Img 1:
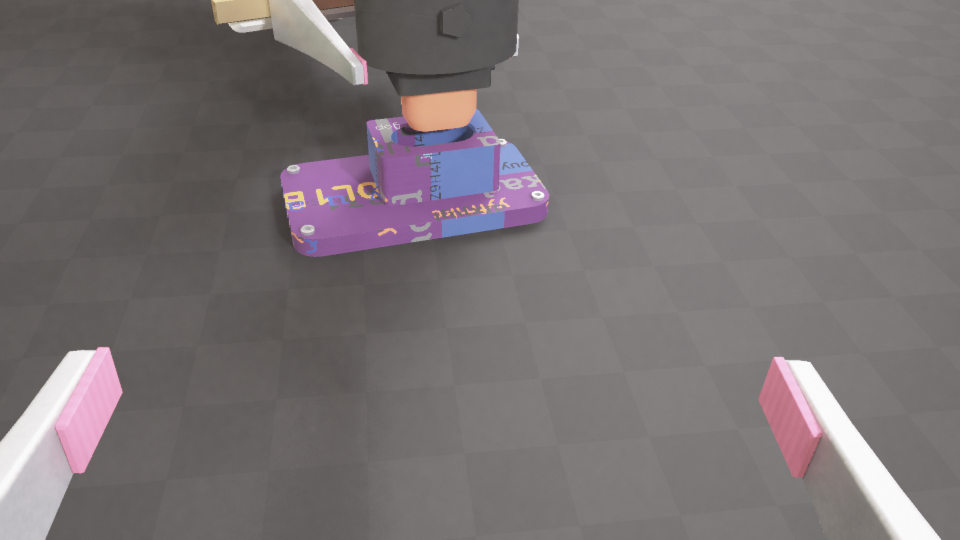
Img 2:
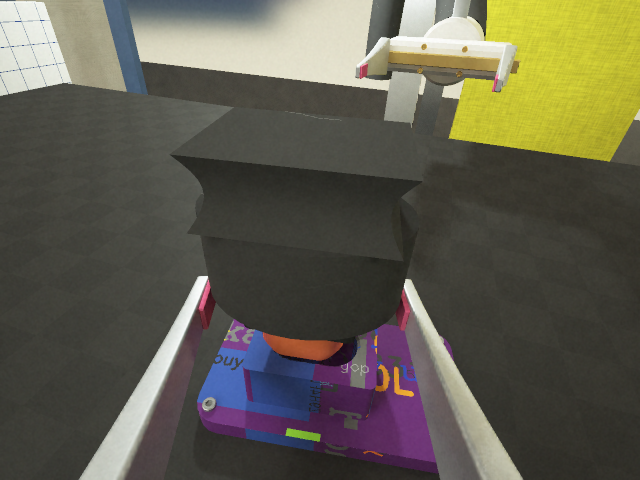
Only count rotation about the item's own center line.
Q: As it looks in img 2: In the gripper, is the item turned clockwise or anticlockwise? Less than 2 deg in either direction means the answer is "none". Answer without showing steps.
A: Clockwise
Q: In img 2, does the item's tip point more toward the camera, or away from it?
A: Away
